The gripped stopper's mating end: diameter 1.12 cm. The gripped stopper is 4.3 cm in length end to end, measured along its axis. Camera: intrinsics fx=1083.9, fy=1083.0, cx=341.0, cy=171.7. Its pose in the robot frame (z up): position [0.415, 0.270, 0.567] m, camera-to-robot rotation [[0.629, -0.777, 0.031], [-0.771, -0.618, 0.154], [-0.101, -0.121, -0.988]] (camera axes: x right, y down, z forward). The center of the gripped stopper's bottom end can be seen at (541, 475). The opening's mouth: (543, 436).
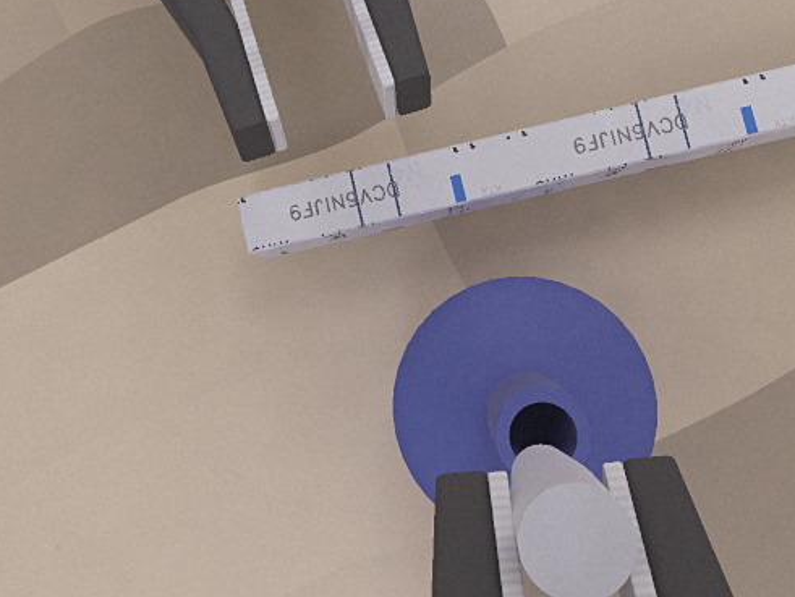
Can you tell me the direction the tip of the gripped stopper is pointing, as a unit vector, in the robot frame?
[0.00, 0.00, -1.00]
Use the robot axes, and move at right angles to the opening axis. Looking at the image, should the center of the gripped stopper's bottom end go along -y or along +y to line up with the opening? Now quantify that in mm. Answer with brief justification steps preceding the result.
Move right ≈ 3.5 mm, along [0.63, -0.77, 0.00]
Move toward the bottom of the picture ≈ -0.6 mm, along [-0.77, -0.63, 0.00]
y: 3.5 × -0.77 + -0.6 × -0.63 = -2.3 mm
Answer: -y, 2.3 mm
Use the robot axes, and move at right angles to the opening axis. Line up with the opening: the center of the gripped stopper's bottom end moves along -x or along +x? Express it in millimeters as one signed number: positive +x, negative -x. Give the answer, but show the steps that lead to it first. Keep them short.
Move right ≈ 3.5 mm, along [0.63, -0.77, 0.00]
Move toward the bottom of the picture ≈ -0.6 mm, along [-0.77, -0.63, 0.00]
x: 3.5 × 0.63 + -0.6 × -0.77 = 2.7 mm
Answer: 2.7
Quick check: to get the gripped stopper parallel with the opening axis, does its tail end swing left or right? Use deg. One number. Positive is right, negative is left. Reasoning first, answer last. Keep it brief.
Tip at (541, 475)
30 mm back along its center line: (563, 517)
If it were straight, that would be at (563, 517)
The difference has a component of 0.0 px right
At about 9.02 px/mm, that's 0.0 / 9.02 = 0.0 mm
Its tail end leans asin(0.0 / 30) = 0° that way
Answer: 0
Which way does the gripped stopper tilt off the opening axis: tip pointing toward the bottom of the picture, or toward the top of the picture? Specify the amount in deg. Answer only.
0 deg
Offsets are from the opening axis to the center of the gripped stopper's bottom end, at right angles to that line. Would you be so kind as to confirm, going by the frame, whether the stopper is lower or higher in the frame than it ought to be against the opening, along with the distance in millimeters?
Lower, 0.6 mm
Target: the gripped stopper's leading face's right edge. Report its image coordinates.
(572, 476)
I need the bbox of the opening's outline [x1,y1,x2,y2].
[509, 402, 577, 470]
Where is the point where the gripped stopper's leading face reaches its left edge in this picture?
(511, 475)
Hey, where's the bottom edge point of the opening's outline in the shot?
(544, 471)
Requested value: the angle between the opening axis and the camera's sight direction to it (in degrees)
8 deg
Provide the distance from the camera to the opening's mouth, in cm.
20.1 cm
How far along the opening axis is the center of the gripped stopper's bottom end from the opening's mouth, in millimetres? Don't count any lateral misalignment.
Hard to tell from nearly end-on: probably 25 to 46 mm. A look from the side would settle it.
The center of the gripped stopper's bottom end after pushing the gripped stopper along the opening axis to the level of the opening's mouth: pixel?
(523, 439)
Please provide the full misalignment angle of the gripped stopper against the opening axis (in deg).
0 deg
